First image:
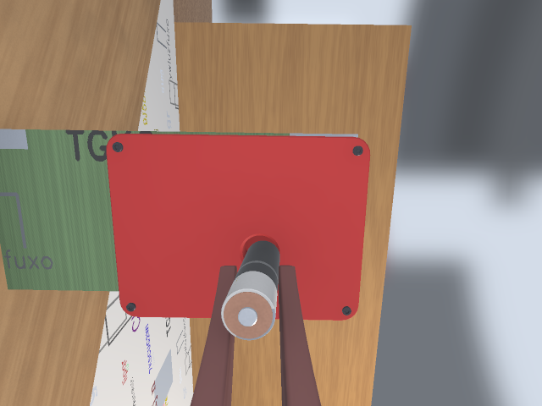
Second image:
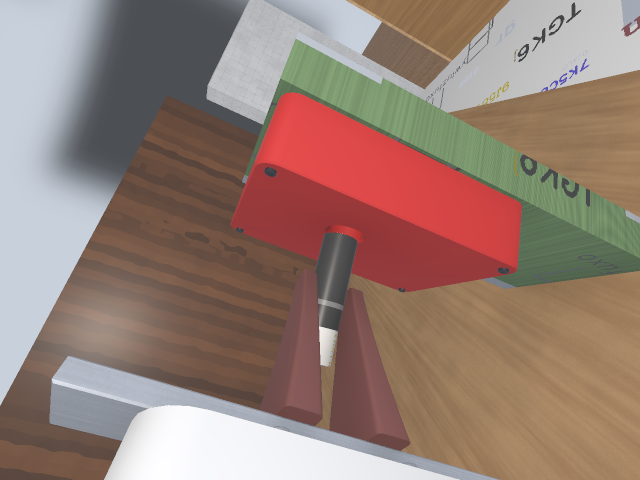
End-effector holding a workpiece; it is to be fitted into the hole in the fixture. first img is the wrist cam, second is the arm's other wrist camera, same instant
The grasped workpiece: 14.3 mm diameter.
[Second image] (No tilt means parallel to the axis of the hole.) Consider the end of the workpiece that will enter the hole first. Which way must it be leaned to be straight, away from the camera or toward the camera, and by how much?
Away from the camera, 4°
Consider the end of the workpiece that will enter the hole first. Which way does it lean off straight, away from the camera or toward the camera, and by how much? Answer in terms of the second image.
Toward the camera, 4°
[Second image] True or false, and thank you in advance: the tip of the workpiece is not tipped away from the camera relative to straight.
True
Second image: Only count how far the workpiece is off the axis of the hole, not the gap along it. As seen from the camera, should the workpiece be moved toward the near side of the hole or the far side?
far
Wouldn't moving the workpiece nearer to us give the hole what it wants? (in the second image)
No
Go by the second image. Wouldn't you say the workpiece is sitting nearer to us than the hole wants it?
Yes
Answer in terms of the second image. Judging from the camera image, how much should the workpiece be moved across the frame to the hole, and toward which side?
1.3 mm toward the right
